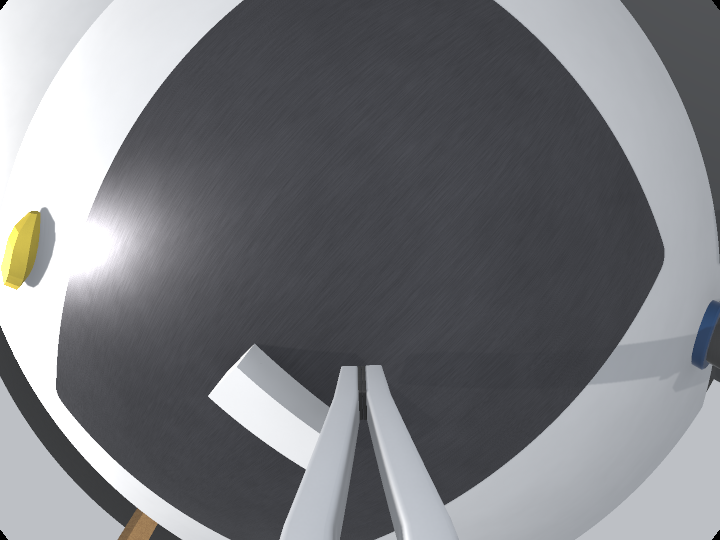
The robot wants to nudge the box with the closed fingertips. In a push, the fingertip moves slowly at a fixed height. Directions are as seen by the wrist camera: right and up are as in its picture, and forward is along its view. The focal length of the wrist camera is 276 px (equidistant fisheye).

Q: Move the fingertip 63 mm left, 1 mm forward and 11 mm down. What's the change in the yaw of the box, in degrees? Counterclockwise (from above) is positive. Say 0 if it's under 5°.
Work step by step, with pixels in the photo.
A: The push goes from [361, 380] to [233, 391].
In the photo, it goes mostly left.
The center of mass is at [280, 411].
The push's line passes above the center of mass.
Pushing left, above the center of mass, turns it counterclockwise.
Answer: 43

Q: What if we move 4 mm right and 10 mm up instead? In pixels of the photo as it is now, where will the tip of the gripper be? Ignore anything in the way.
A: [370, 360]
